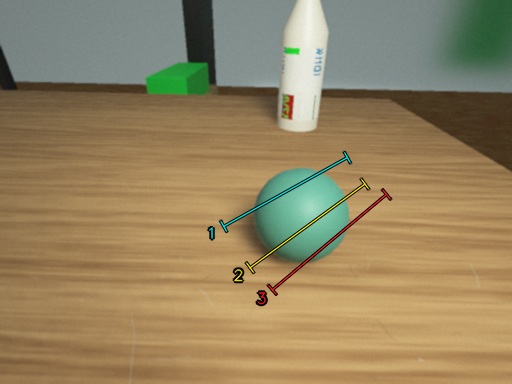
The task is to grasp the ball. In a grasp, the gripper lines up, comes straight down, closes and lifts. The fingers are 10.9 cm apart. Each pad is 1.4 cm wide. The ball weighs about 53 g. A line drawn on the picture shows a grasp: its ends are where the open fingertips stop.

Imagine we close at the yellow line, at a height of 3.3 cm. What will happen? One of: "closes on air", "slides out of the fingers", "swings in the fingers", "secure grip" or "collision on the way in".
secure grip
